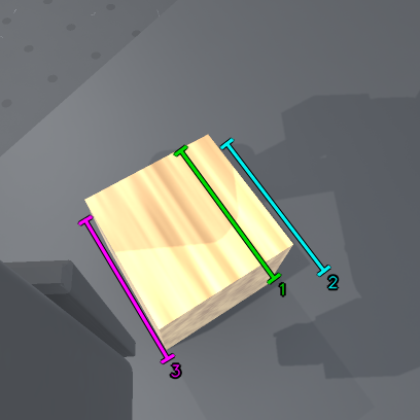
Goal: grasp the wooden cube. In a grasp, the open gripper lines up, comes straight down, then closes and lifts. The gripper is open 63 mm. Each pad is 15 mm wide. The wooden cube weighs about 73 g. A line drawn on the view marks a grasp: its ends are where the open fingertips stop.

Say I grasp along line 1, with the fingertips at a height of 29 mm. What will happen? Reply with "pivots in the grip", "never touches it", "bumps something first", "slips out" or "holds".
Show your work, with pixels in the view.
Open fingertips: (180, 150) and (274, 278)
Way in: clear.
The fingers overlap it by 21 mm from their tips.
Width at the pads: 49 mm
Once gripped, the pads press on it head-on.
Weight: about 73 g
Center of mass: (186, 246), 21 mm horizontally from the middle of where it's gripped
The pads can hold that.
Answer: holds
